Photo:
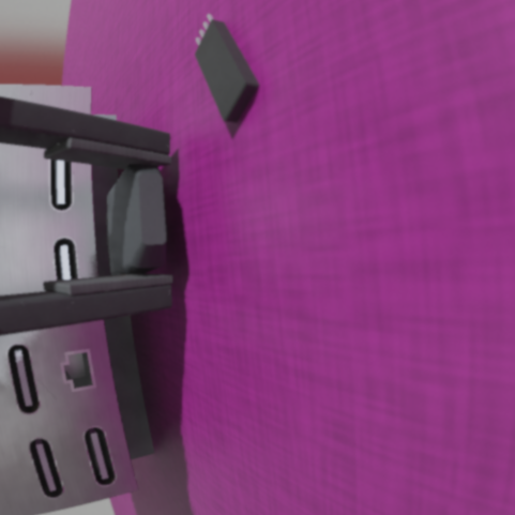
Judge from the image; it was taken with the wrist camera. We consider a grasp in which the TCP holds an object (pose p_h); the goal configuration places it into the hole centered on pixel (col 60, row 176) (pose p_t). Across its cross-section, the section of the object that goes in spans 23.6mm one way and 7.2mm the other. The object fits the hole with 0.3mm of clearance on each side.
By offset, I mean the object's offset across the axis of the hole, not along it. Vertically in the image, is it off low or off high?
Low
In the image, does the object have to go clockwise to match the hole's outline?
No.
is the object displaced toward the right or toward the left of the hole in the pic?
toward the right
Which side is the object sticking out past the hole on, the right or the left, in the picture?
right
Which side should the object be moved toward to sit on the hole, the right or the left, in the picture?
left
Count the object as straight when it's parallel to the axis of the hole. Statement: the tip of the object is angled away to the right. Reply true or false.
true
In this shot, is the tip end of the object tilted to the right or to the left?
It's tilted to the right.
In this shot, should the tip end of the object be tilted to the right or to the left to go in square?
It should be tilted to the left.
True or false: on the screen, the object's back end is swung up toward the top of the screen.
True
